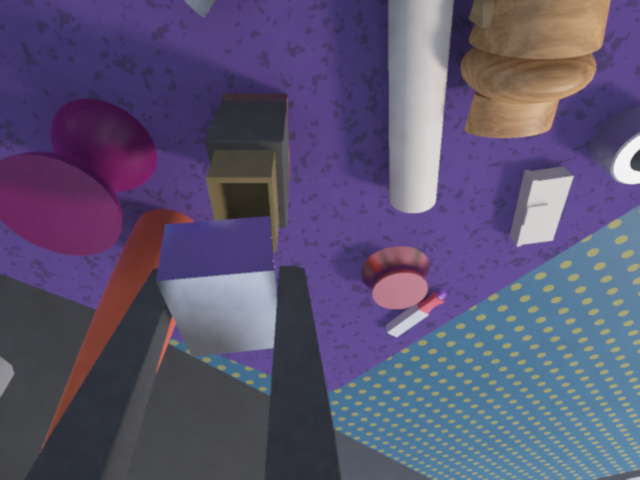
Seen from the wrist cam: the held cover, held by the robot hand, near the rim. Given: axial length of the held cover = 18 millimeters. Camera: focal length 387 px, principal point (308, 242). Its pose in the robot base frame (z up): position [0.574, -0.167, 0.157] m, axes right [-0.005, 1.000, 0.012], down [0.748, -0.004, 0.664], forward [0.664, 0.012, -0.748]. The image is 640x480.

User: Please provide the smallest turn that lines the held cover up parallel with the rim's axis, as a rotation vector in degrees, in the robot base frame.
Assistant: [7, -7, 0]
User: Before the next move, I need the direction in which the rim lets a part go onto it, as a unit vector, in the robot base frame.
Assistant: [0.00, 0.00, -1.00]
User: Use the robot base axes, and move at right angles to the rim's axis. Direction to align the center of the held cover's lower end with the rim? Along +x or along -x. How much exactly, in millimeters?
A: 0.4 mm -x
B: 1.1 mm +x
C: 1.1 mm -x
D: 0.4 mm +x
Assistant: C
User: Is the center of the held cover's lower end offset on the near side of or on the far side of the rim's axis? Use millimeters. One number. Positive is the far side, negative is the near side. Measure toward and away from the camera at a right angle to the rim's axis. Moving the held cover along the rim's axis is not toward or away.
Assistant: 1.6
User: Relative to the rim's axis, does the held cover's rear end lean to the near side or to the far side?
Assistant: far side
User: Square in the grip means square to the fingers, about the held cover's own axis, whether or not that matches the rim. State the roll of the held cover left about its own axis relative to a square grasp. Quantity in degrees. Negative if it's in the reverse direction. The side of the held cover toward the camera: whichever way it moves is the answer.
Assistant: 0
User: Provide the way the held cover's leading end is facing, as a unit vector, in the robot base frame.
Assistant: [-0.12, -0.11, -0.99]
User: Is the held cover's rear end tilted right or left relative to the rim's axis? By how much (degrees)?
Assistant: 8° right
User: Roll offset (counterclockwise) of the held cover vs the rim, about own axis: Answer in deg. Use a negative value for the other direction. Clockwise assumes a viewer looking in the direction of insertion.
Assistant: 0
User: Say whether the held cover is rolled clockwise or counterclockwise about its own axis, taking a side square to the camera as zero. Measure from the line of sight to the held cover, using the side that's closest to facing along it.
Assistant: counterclockwise
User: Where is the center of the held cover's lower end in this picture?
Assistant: (228, 265)
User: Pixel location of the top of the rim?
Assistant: (244, 218)
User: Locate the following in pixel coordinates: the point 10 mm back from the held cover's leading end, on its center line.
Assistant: (228, 294)
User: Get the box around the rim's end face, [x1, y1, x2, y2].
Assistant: [205, 177, 276, 252]
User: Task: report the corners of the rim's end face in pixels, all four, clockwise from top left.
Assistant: (205, 177), (271, 177), (276, 252), (220, 252)
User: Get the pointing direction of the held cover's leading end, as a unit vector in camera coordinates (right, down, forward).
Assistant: [-0.12, -0.74, 0.66]
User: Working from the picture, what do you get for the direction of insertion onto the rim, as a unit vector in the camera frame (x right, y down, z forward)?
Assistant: [-0.01, -0.66, 0.75]
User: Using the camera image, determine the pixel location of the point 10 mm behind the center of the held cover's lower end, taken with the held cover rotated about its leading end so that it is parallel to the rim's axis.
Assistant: (223, 291)
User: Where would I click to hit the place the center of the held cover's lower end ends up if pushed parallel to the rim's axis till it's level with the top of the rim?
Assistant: (237, 220)
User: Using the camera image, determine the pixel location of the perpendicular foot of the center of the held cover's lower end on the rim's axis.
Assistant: (235, 262)
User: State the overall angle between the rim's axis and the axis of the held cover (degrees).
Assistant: 9
